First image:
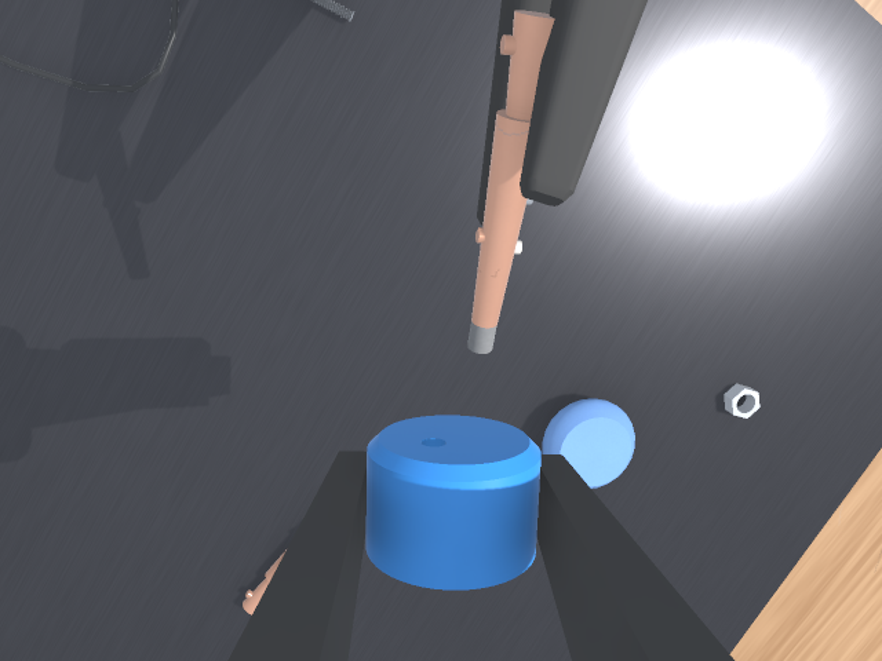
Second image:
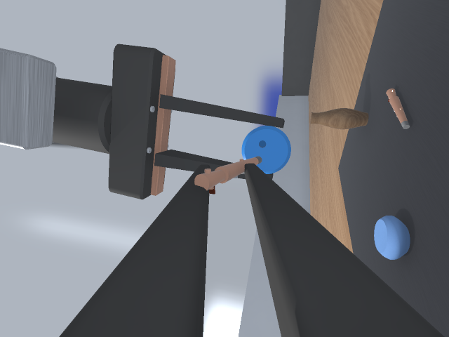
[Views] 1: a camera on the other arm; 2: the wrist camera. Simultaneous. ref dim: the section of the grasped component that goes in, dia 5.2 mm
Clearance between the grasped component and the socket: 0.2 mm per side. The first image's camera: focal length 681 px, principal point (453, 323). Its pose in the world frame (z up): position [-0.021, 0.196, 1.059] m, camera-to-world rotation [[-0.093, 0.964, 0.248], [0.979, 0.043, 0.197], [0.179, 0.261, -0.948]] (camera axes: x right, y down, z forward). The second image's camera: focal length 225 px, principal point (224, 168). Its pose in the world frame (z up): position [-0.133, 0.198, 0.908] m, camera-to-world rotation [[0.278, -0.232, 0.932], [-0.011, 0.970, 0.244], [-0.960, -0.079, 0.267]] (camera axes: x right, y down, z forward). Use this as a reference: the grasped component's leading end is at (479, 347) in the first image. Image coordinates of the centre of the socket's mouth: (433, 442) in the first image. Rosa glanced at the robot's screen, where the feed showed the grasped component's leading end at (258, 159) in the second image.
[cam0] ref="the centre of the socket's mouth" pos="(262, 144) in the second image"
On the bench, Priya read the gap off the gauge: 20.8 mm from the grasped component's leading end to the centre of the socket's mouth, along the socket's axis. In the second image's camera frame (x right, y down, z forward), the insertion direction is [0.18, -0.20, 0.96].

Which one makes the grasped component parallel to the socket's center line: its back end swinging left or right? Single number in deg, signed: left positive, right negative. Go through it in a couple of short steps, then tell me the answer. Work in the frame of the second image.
Tip at (258, 159)
50 mm back along its center line: (218, 176)
If it were straight, that would be at (255, 176)
The difference has a component of 37.6 px left
At about 2.06 px/mm, that's 37.6 / 2.06 = 18.3 mm
Its back end leans asin(18.3 / 50) = 21° that way, so its tip points right
So: -21
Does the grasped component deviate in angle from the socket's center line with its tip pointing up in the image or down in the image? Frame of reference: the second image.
up
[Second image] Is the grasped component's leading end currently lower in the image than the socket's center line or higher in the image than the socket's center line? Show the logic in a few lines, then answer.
Tip at (258, 159), socket at (262, 144)
Gap along the axis ≈ 20.8 mm
Pushed straight in, it lands at (259, 155)
Its miss has a component of 11.5 px down in the image
Scale that way ≈ 1.3 px/mm
Offset = 11.5 / 1.3 = 8.8 mm
So: lower
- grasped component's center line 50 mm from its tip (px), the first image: (524, 101)
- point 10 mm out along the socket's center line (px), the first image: (434, 396)
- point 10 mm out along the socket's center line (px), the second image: (262, 145)
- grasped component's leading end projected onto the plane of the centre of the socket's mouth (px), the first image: (476, 443)
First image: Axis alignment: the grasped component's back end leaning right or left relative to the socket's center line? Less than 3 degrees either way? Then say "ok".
right
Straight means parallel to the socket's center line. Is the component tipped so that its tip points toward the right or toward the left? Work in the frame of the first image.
Its tip points toward the left.
